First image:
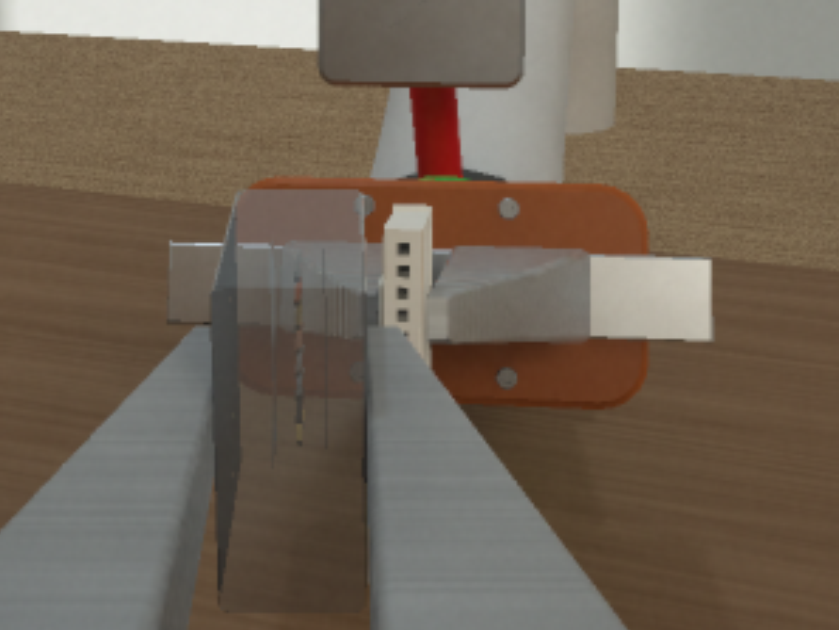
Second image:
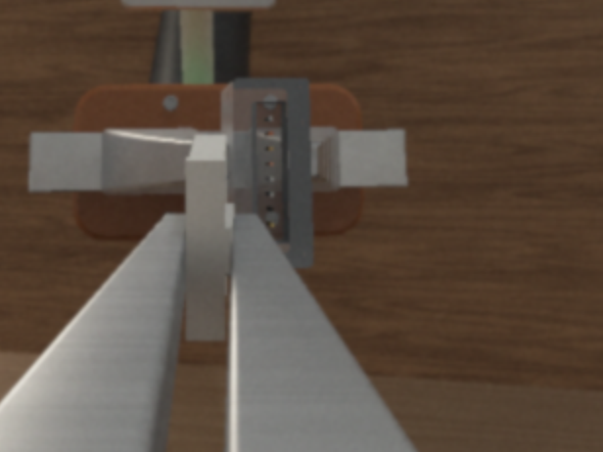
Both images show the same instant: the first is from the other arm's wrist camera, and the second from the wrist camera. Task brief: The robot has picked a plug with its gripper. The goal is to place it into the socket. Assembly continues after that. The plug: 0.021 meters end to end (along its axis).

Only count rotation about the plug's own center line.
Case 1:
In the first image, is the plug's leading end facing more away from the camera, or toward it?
Toward
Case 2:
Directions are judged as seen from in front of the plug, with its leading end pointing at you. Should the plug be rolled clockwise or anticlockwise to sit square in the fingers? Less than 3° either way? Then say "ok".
ok
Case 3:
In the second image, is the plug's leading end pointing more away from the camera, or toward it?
Away
